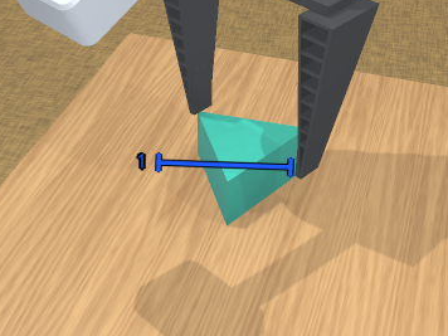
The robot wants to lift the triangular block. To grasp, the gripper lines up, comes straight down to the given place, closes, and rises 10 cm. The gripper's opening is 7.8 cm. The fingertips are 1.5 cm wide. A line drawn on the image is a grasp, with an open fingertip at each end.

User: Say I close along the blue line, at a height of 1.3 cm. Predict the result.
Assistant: A finger hits the triangular block on the way in.
